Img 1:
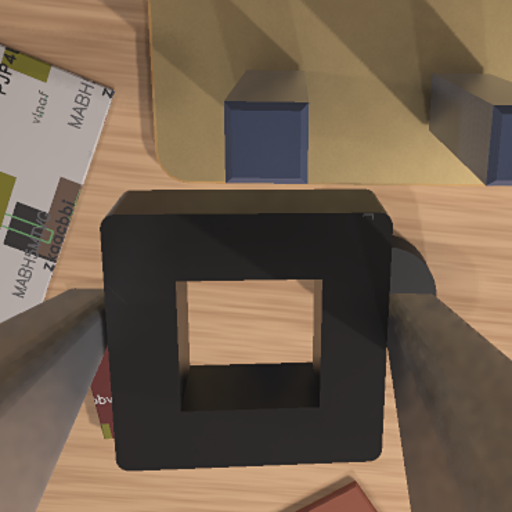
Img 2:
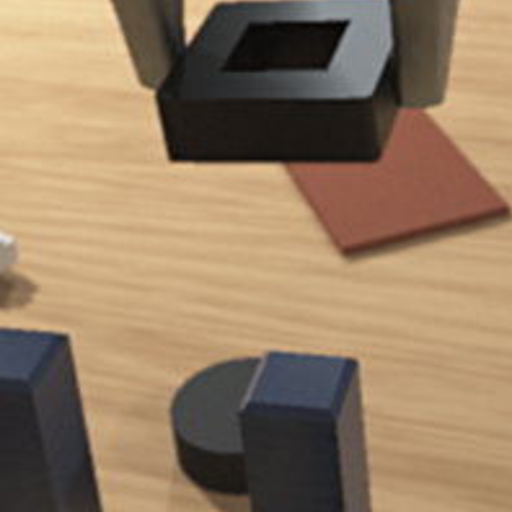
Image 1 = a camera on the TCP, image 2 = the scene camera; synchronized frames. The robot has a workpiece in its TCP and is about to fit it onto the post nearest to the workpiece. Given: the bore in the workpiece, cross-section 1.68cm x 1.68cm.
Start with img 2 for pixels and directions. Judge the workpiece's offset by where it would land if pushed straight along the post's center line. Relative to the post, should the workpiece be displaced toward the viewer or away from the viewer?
Toward the viewer

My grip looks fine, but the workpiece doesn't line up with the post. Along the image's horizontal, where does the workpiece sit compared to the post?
To the right of it.

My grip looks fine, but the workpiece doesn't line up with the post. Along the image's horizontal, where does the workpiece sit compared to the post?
To the right of it.

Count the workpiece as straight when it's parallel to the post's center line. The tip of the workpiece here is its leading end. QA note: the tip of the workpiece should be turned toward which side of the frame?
Left

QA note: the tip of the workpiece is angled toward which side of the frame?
Right
